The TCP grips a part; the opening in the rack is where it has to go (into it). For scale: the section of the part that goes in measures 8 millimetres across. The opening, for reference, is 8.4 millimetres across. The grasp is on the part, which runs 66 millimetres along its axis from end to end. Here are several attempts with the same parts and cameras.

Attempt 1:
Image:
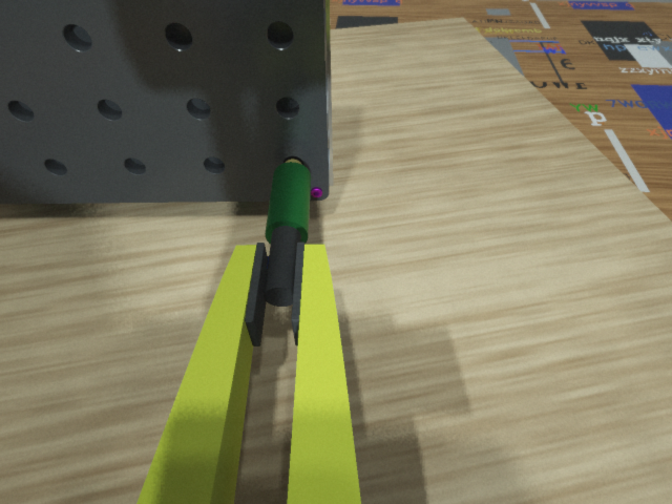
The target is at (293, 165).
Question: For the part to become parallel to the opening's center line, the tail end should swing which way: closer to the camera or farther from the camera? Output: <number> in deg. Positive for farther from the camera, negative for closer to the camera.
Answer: 0
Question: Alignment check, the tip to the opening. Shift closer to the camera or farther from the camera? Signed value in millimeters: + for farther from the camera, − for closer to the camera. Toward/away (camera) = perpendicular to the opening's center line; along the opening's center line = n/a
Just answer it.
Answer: 0.0
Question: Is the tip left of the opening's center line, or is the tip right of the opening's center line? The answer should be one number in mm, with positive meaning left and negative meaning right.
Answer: 0.0
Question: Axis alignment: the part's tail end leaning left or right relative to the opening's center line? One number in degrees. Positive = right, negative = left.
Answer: 0
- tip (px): (293, 166)

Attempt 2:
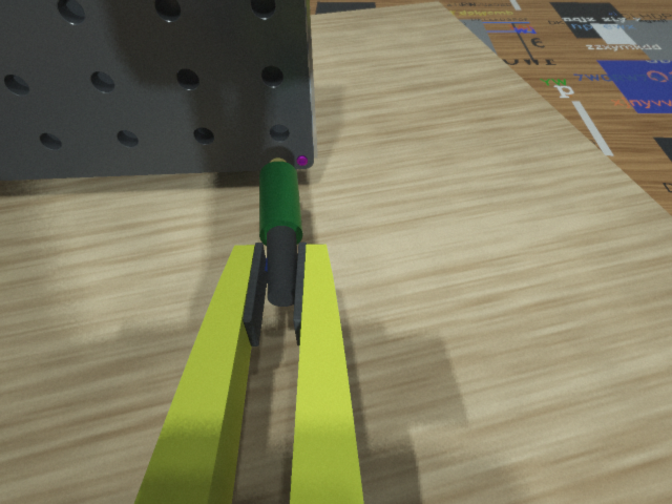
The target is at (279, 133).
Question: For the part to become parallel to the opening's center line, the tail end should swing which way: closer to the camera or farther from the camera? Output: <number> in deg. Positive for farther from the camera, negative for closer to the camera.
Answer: 0
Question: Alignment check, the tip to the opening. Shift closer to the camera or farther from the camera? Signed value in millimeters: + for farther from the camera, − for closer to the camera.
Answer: -1.7
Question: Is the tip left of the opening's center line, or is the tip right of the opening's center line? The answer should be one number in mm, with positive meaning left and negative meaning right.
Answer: -0.3
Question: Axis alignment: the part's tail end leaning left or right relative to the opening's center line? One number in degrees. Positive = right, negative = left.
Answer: 4
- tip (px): (278, 165)

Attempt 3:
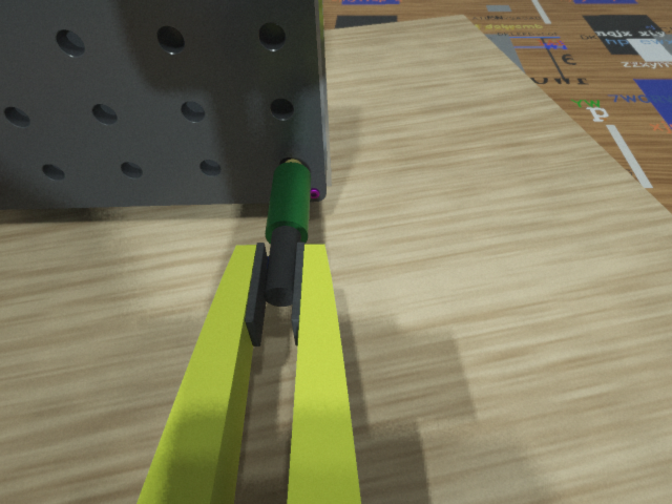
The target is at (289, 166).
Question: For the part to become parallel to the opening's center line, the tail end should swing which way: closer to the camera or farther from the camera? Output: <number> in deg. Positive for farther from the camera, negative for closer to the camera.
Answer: 0
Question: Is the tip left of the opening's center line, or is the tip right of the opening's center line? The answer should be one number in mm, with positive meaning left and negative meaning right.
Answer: -1.5
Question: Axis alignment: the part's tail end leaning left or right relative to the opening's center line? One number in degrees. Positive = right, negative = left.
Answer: 0
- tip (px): (293, 166)

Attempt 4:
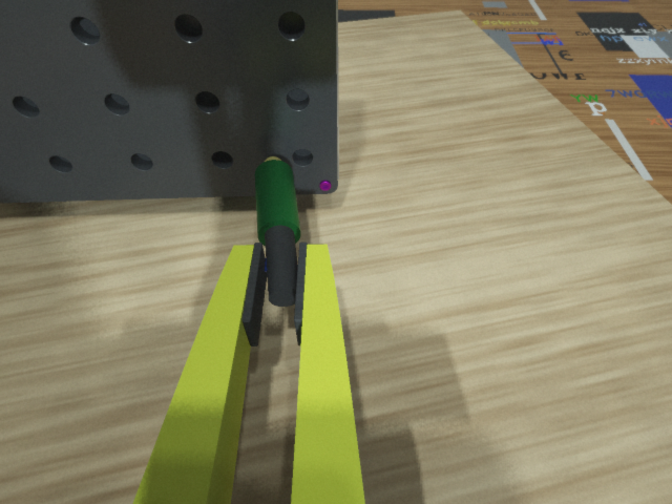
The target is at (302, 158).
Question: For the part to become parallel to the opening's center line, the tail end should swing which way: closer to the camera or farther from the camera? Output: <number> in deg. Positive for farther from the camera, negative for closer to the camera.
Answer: -1
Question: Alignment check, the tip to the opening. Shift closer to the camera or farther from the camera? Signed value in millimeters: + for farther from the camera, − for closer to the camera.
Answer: -2.5
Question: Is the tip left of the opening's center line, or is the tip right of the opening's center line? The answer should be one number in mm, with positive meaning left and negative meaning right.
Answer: 11.9
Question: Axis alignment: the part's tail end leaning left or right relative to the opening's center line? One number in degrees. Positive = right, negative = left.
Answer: 7
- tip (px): (273, 164)

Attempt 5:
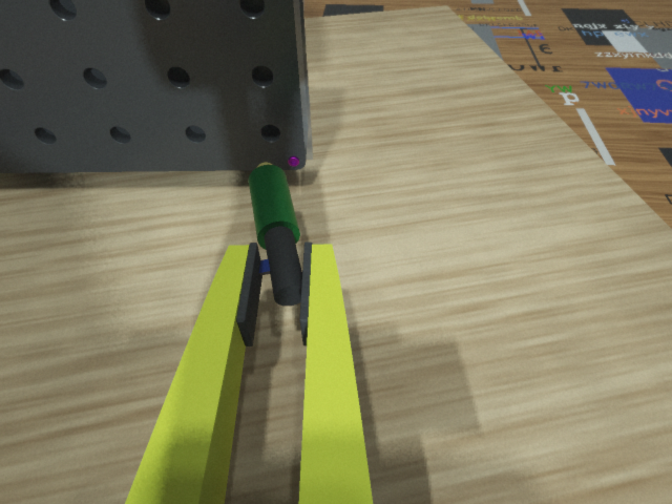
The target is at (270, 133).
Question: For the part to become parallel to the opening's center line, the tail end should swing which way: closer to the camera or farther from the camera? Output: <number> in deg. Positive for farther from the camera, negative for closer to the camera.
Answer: 4
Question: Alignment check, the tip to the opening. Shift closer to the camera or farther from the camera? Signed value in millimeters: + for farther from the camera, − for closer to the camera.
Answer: -3.6
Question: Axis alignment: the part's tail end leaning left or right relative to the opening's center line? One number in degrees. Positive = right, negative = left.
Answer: 12
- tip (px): (265, 169)

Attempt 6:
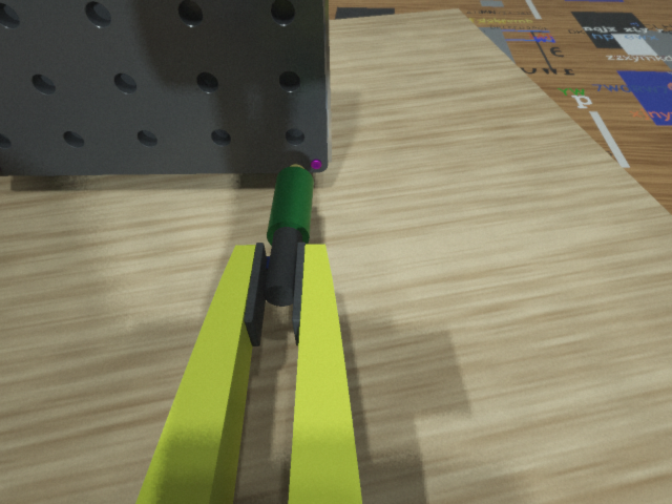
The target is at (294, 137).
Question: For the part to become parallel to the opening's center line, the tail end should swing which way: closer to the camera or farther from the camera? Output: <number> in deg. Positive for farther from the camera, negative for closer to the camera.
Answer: 3
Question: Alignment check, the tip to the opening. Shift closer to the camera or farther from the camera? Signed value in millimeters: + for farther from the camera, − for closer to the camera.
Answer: -2.1
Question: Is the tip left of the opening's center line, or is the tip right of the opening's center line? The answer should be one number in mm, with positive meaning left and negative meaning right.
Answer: -2.1
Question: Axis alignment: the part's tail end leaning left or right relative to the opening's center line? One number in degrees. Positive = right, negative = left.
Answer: -1
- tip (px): (296, 171)

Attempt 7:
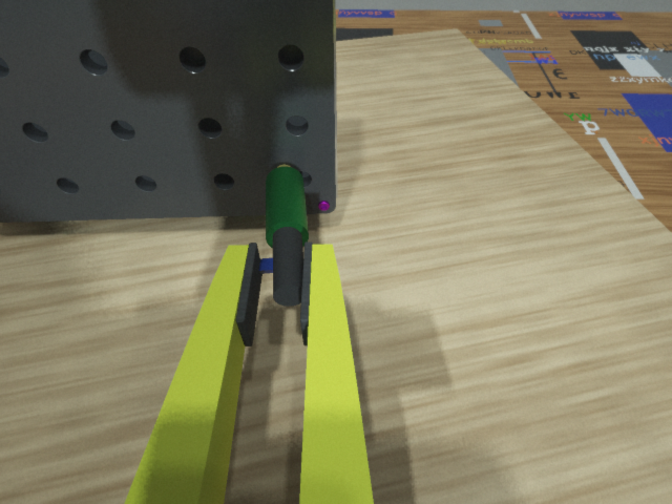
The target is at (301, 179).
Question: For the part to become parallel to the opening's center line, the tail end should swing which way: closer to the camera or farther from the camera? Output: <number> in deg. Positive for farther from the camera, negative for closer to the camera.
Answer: 3
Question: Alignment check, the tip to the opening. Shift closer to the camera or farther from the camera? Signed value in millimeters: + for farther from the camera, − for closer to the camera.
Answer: 3.7
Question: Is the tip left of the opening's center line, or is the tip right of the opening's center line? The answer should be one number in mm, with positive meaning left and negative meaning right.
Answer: 7.5
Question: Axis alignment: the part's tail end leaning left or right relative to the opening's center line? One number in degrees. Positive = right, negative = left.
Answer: 4
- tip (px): (284, 172)

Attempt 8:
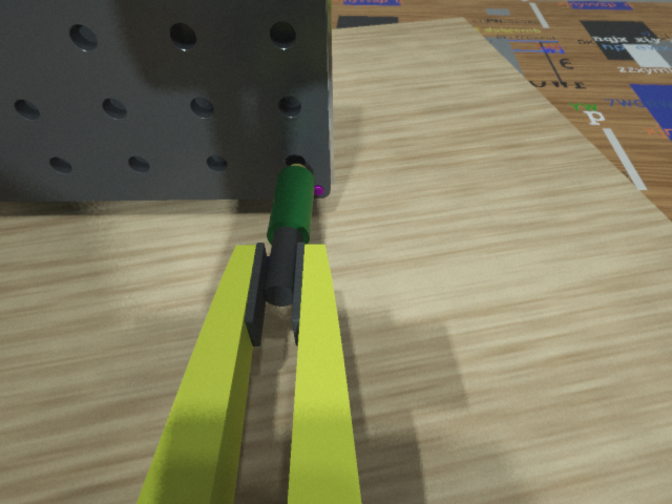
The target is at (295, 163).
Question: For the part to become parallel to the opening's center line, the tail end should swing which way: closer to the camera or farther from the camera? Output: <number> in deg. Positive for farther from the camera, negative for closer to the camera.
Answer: 2
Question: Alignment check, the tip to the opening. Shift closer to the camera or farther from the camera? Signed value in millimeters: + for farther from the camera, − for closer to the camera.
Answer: -1.0
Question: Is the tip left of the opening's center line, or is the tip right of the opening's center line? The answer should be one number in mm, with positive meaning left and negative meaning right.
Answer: -1.2
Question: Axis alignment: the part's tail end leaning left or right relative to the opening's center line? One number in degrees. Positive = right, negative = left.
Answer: -2
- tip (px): (297, 171)
